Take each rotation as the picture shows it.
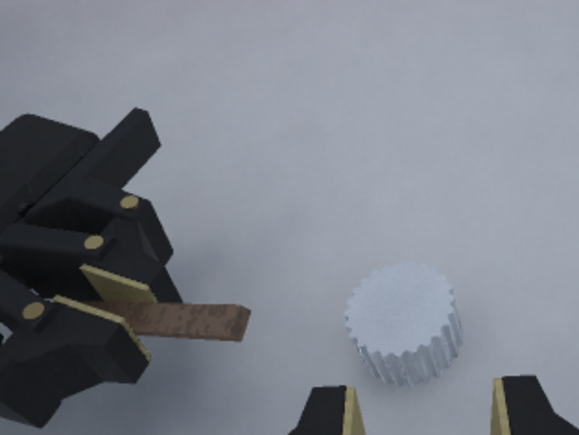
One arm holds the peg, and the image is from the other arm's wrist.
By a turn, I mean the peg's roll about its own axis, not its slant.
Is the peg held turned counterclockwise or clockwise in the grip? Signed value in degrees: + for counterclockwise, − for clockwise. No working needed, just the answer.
+15
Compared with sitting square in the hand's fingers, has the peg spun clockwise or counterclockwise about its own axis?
Counterclockwise
